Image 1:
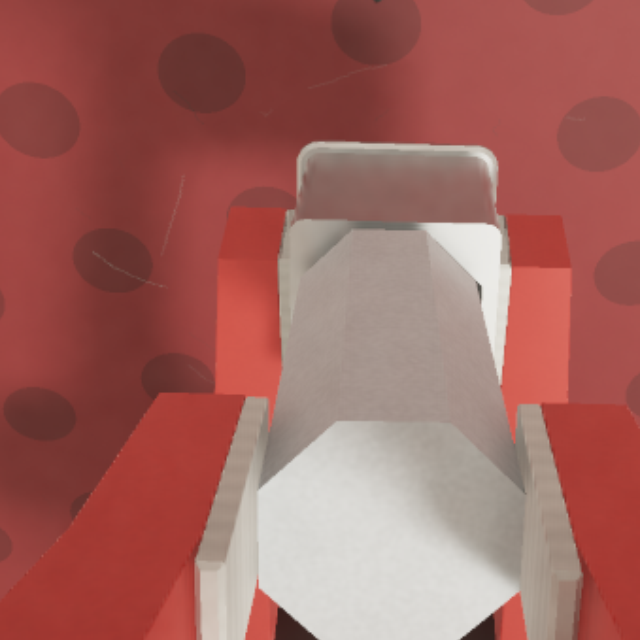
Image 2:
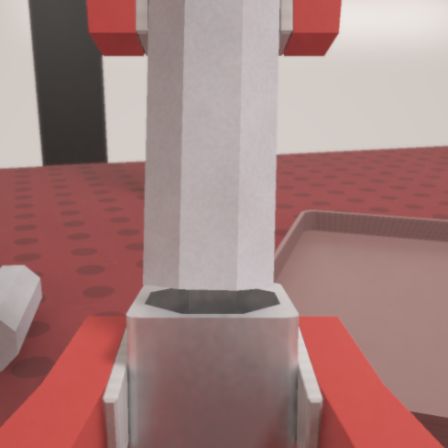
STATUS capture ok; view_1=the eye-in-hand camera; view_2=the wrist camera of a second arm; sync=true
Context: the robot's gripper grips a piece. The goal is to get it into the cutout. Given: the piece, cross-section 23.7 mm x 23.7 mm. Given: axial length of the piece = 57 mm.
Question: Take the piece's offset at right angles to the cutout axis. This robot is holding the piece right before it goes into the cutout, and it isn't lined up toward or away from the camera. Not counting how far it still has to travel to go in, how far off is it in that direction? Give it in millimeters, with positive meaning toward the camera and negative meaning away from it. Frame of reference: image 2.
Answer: -1.8 mm

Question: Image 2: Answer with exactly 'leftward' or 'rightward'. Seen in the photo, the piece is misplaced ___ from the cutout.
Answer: leftward

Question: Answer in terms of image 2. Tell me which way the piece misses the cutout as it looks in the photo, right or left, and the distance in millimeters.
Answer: Left, 0.8 millimeters

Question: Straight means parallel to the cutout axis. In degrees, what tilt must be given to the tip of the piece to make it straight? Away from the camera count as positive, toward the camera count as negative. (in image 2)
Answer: +6°

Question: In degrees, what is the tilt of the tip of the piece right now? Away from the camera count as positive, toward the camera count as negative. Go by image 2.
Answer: -6°

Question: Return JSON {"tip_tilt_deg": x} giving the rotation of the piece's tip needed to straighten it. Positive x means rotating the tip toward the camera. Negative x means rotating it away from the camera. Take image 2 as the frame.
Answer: {"tip_tilt_deg": -6}
